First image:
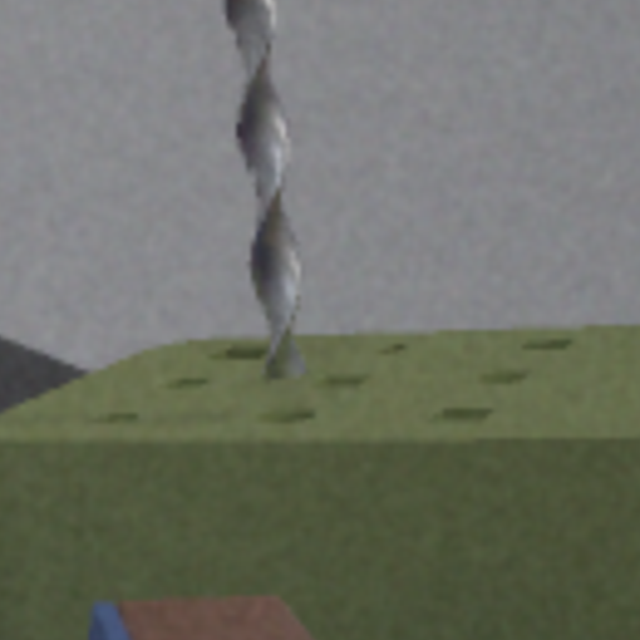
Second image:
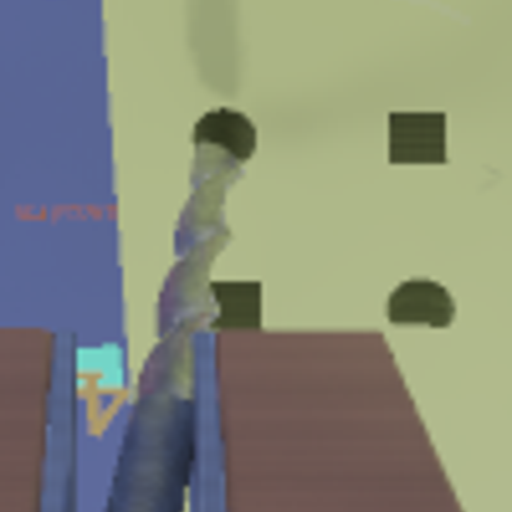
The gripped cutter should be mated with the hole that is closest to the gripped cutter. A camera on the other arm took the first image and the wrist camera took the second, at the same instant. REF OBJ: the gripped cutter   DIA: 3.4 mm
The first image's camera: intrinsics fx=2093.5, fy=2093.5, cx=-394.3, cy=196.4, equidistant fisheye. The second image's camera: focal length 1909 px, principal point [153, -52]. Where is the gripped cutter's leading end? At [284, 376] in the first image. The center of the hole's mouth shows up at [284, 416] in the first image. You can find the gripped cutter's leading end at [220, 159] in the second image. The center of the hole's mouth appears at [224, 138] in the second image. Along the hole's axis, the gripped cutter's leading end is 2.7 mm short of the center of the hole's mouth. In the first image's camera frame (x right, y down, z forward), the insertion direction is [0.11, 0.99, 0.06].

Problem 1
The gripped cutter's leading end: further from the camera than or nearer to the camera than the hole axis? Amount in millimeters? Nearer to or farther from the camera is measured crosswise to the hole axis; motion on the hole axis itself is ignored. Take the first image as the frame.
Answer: nearer, 0.1 mm
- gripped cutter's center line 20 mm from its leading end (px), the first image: [256, 68]
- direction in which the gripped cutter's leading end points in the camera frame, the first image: [0.12, 0.99, 0.05]
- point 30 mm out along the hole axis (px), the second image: [169, 395]
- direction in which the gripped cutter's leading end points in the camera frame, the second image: [0.13, -0.33, 0.94]
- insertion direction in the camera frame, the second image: [0.13, -0.33, 0.94]
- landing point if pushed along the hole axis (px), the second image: [224, 141]
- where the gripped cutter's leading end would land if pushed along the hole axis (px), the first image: [287, 416]
